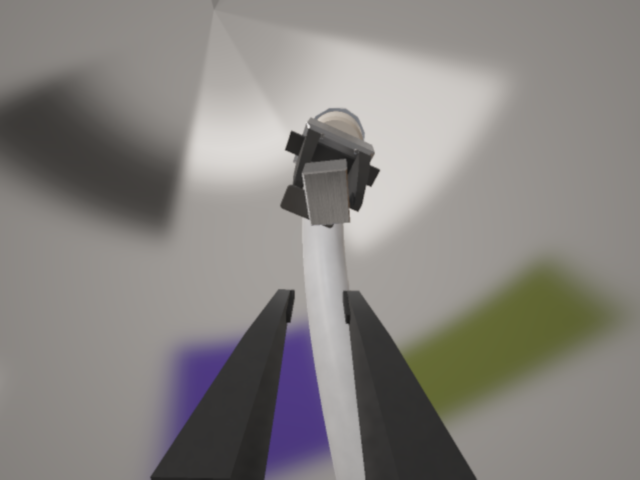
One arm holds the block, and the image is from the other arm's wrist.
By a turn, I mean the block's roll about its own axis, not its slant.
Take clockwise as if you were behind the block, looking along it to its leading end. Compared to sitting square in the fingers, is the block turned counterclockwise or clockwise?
Clockwise
